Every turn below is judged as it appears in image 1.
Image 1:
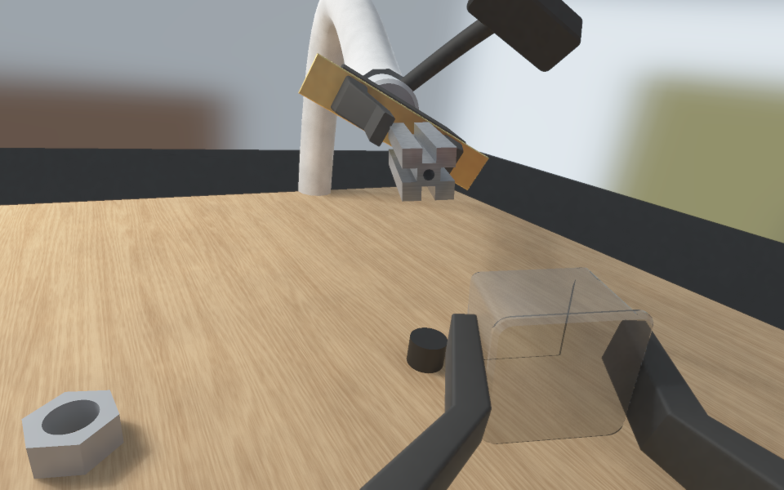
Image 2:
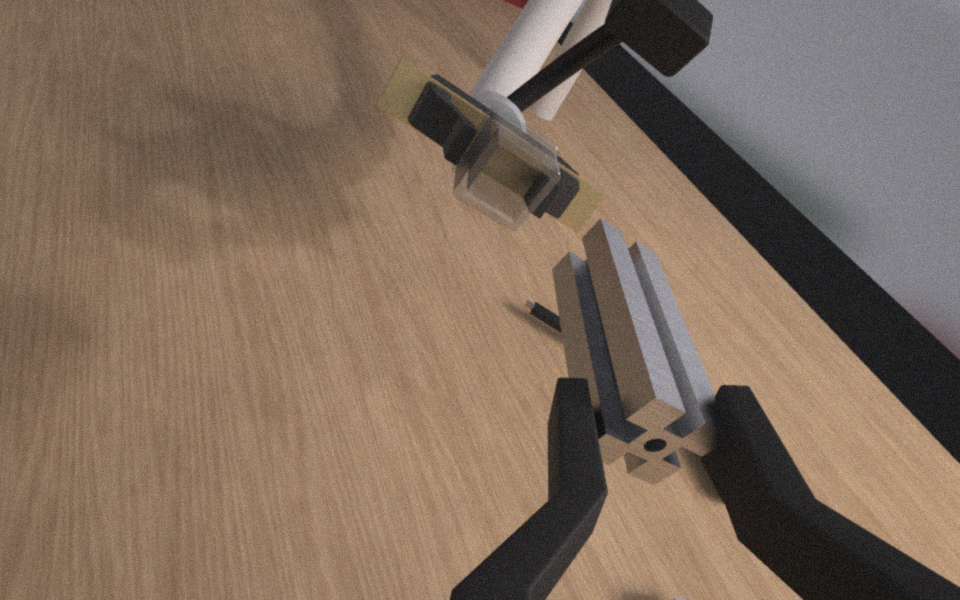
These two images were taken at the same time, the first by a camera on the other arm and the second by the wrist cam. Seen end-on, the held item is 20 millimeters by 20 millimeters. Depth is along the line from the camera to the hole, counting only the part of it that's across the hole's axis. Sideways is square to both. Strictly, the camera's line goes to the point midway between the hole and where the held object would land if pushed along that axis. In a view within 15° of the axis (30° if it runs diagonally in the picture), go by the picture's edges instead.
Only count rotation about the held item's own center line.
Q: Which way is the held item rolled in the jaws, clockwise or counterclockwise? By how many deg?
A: 30.9° counterclockwise
